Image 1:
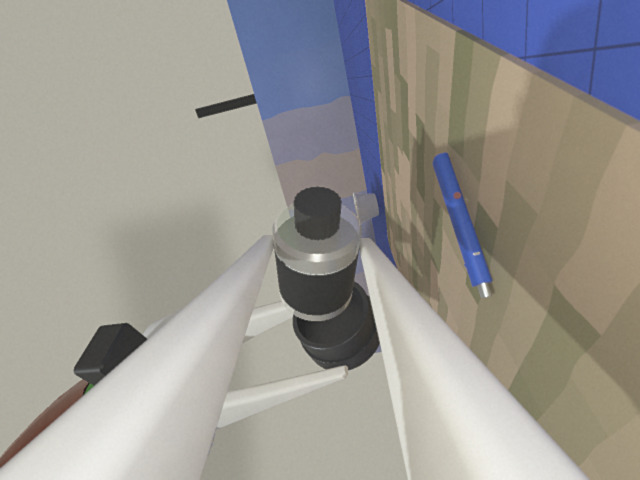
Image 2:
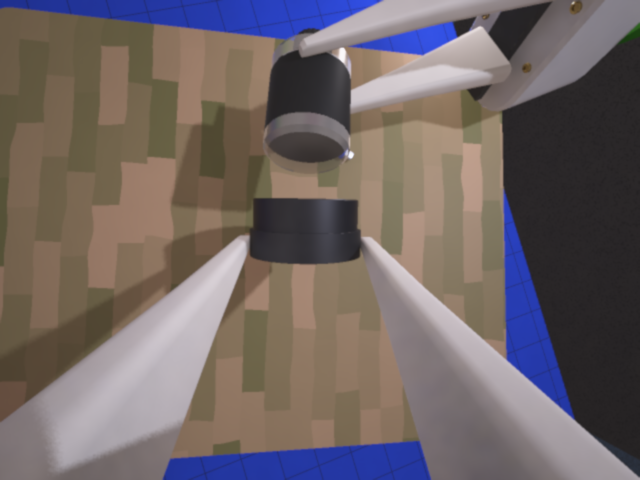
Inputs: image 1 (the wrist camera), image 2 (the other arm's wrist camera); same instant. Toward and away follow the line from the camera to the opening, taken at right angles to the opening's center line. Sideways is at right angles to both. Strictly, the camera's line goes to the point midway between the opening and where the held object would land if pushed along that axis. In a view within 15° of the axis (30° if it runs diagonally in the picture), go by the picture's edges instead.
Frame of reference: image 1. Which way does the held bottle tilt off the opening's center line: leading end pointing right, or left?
left
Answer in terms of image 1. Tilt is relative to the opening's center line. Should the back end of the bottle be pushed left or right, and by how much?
Left, 19°
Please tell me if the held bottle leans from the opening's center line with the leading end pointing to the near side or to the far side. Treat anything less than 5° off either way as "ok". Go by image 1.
far side
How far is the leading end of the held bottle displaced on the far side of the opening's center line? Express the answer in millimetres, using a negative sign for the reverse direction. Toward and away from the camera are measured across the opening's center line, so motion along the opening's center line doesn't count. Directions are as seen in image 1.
+0.2
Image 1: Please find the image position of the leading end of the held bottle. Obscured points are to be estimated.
[315, 291]
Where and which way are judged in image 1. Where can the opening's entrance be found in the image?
[329, 310]
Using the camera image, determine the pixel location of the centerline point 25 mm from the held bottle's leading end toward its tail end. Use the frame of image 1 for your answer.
[316, 259]
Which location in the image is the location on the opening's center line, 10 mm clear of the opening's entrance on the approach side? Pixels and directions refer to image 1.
[322, 300]
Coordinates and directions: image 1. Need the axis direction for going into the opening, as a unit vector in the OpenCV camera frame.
[0.37, 0.67, 0.64]
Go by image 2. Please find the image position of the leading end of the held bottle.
[306, 155]
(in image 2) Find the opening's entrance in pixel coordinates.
[306, 199]
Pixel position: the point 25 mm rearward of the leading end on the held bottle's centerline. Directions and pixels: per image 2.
[309, 105]
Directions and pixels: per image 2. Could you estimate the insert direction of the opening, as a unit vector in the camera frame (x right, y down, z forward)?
[-0.02, 0.99, 0.11]
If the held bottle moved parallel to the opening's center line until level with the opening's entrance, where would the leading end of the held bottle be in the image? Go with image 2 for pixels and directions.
[305, 199]
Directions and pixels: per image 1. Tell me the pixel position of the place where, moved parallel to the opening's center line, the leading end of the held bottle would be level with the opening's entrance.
[328, 310]
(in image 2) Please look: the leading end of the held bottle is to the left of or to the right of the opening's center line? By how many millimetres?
0.1 mm left
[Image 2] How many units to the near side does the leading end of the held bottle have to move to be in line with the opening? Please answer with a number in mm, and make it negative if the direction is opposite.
-0.2
